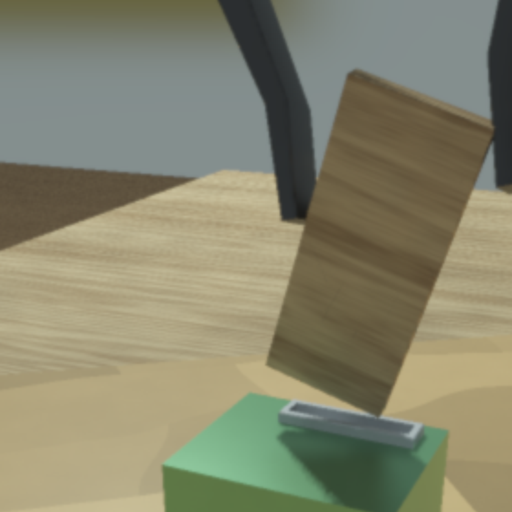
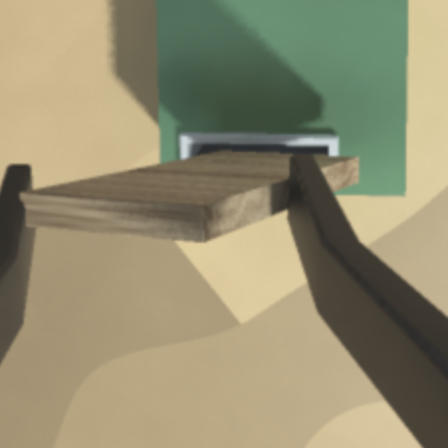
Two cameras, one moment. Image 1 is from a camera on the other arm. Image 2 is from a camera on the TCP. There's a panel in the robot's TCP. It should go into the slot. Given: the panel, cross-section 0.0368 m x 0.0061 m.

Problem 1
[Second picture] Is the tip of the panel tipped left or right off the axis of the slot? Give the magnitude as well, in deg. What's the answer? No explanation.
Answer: 18° right

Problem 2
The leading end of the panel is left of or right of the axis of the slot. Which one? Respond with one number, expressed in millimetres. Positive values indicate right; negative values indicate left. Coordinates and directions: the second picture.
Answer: 8.4

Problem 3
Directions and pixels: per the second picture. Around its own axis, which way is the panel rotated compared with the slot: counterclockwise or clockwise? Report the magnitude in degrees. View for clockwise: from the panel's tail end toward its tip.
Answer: 2° counterclockwise

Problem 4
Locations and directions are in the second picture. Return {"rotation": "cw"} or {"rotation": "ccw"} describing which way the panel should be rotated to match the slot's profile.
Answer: {"rotation": "cw"}

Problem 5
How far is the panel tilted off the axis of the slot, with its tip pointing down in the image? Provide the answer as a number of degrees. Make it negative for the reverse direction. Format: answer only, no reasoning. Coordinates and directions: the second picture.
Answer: 6

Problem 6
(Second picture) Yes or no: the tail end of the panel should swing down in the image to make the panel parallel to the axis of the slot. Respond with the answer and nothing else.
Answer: yes
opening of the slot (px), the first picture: (350, 417)
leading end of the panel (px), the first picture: (325, 386)
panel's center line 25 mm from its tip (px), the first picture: (349, 316)
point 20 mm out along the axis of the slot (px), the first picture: (353, 353)
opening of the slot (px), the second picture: (257, 156)
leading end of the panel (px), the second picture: (288, 165)
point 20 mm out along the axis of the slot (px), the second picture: (249, 174)
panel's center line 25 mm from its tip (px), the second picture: (248, 176)
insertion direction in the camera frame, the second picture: [0.19, -0.15, 0.97]
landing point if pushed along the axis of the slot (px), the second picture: (289, 158)
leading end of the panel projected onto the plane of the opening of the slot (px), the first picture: (324, 411)
